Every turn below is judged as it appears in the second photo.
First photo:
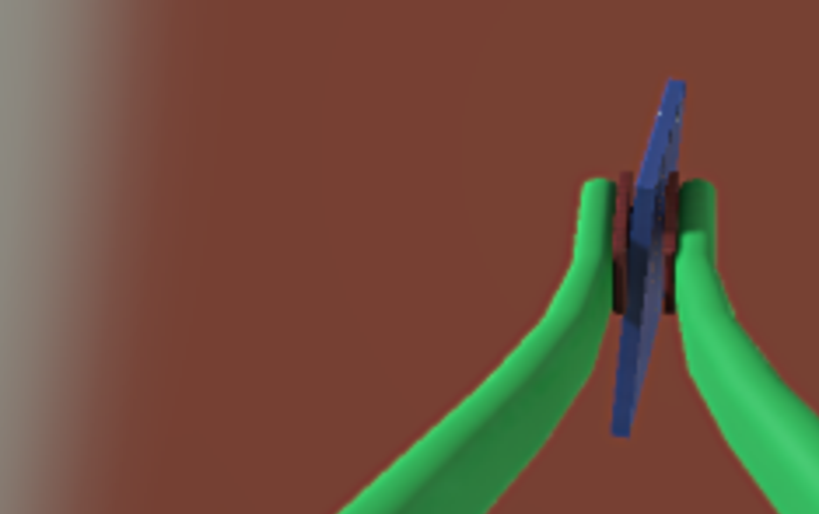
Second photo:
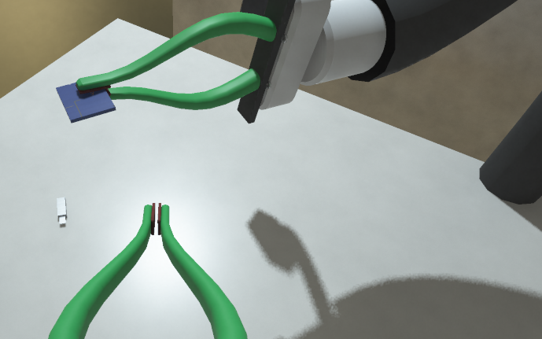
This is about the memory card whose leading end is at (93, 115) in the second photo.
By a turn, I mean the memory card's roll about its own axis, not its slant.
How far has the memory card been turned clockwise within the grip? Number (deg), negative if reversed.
-7
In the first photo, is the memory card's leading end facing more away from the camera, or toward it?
Away
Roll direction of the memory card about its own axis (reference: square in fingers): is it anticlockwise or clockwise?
Anticlockwise
